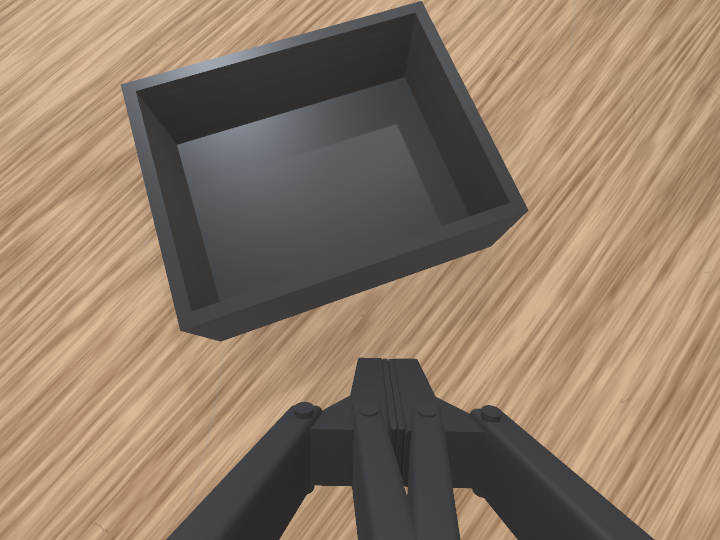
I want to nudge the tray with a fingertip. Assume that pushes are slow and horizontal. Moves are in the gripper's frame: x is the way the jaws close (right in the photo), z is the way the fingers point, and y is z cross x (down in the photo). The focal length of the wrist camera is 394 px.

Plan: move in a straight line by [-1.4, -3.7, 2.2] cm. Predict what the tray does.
It slides along with almost no turn.
